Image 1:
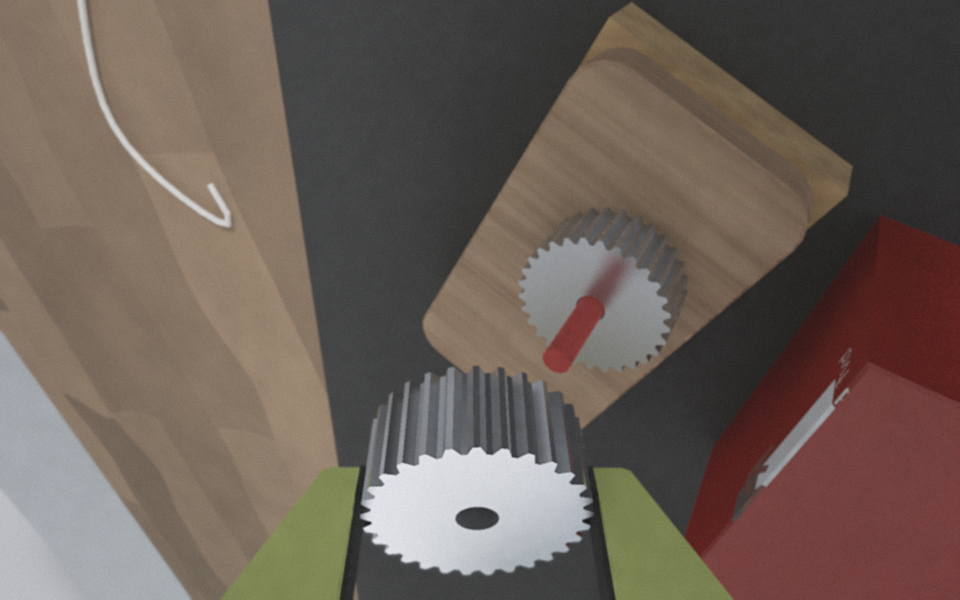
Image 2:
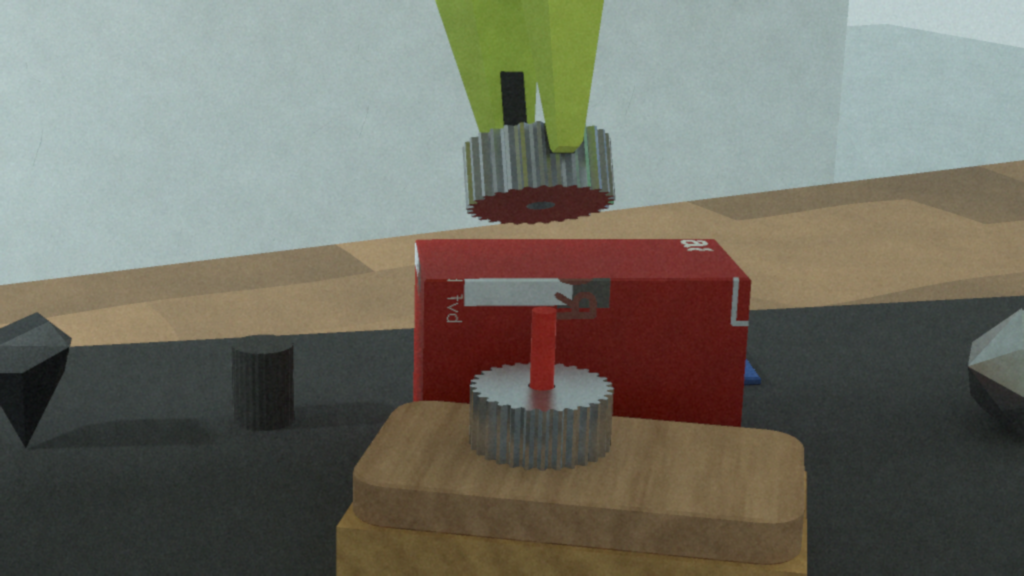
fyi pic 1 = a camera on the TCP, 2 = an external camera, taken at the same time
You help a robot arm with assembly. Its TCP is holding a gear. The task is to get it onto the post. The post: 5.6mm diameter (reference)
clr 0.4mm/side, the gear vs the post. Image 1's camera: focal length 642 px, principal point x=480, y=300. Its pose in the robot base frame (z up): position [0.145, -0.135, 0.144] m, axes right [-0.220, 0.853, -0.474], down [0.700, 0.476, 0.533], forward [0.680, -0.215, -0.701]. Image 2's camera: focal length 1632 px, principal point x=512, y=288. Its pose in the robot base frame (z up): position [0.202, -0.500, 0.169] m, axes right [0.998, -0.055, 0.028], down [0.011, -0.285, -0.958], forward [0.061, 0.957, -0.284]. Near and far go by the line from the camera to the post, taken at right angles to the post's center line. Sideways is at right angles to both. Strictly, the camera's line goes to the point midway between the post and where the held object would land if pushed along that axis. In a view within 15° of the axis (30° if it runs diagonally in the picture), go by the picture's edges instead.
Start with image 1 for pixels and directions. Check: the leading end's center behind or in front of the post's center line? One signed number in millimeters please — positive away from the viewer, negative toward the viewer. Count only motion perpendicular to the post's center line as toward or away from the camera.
-1.5
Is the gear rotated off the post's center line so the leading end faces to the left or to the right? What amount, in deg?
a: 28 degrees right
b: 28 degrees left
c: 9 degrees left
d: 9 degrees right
b
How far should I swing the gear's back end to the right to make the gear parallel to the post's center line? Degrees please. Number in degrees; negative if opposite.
-28
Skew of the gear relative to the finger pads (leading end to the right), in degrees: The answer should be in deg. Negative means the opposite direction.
0
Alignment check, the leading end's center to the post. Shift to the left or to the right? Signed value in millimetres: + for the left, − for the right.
-4.0
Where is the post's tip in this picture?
x=556, y=361
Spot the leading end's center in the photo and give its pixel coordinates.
x=476, y=437
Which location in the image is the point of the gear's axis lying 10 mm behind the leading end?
x=476, y=492
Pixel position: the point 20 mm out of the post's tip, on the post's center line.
x=509, y=433
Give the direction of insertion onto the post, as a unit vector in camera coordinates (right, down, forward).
[0.47, -0.53, 0.70]
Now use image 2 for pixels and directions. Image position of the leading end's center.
x=540, y=205
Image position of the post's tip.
x=544, y=310
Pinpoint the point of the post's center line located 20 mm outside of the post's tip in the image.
x=547, y=225
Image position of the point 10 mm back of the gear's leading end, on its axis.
x=537, y=162
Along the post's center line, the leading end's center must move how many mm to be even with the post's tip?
25.6 mm
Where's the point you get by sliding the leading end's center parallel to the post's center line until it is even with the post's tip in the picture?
x=537, y=315
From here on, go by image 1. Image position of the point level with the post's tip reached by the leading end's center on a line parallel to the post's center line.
x=541, y=344
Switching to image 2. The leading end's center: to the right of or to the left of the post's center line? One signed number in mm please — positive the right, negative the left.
-1.6
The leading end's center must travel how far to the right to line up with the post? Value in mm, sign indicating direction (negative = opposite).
1.6
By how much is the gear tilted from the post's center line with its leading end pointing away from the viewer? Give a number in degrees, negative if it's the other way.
-29
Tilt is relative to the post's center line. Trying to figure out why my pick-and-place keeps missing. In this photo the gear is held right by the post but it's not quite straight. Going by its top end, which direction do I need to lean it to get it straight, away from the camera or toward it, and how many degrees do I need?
Toward the camera, 29°
